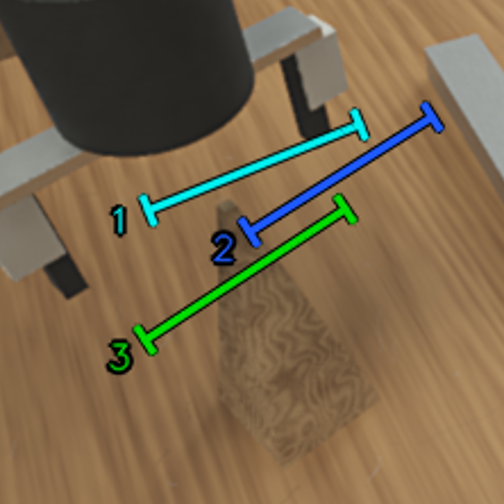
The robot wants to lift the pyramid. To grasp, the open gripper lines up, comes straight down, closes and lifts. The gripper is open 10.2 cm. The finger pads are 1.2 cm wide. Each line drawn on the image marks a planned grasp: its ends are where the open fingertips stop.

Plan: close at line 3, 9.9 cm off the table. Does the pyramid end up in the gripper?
Yes
